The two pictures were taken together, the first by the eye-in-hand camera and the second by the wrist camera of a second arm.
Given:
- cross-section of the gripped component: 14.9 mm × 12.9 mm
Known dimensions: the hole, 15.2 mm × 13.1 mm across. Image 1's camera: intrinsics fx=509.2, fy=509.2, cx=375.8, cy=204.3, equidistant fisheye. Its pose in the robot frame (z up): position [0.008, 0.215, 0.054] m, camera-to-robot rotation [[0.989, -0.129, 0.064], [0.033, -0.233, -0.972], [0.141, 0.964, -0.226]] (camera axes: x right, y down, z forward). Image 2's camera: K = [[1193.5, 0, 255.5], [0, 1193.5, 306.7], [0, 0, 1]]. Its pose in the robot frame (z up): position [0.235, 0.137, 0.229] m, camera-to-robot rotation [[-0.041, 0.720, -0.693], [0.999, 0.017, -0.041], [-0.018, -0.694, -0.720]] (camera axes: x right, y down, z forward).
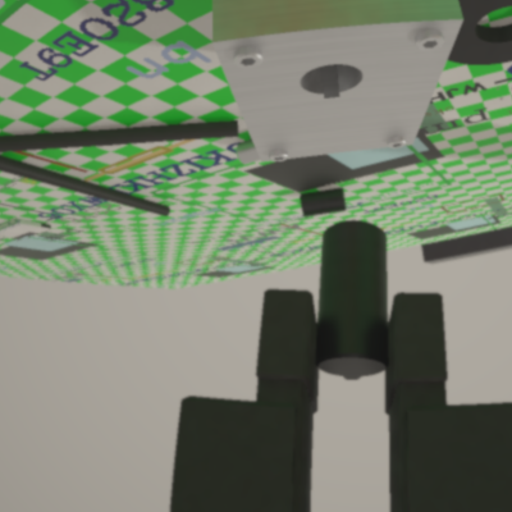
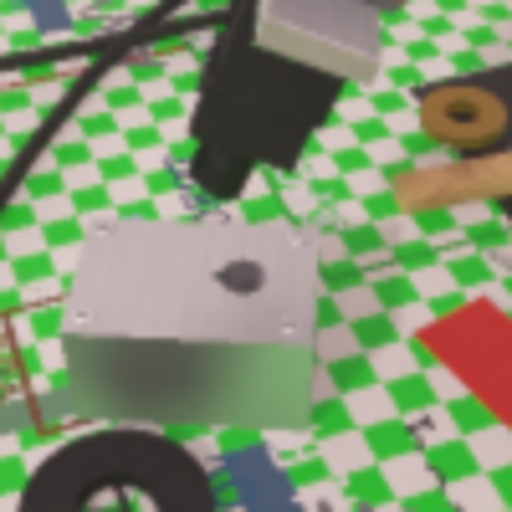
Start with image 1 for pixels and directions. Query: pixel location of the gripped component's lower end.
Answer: [354, 235]
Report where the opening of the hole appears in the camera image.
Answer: [331, 79]
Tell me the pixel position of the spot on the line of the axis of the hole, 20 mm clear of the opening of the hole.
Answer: [343, 171]
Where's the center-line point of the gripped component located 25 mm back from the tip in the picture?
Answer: [352, 356]
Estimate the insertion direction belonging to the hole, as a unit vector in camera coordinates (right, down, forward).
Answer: [-0.14, -0.96, 0.23]
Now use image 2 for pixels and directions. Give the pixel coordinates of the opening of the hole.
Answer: [243, 276]
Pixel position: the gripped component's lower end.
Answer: [217, 186]
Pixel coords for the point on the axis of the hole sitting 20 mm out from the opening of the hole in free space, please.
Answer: [241, 220]
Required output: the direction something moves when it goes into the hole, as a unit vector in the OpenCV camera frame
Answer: [0.02, 0.69, 0.72]
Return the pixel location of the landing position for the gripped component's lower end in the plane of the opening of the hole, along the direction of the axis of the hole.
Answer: [222, 277]
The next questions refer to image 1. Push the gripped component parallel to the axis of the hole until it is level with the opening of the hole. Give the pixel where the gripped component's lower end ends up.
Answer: [335, 91]
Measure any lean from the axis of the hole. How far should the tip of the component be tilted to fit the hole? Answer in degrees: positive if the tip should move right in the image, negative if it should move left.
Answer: -8°
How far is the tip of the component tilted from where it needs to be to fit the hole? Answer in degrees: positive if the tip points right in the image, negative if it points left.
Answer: +8°
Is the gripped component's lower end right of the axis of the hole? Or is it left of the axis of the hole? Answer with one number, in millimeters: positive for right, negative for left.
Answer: +0.5
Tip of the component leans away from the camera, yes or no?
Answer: Yes
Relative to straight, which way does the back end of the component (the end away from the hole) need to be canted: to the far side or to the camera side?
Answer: Far side
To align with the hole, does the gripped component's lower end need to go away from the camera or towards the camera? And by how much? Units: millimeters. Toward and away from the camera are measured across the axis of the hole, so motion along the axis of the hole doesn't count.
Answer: towards, 5.6 mm
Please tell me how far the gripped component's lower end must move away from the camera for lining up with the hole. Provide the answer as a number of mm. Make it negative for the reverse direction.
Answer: -5.6
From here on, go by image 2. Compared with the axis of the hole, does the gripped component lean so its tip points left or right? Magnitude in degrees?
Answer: left, 22°
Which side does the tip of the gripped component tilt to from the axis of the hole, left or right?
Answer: left
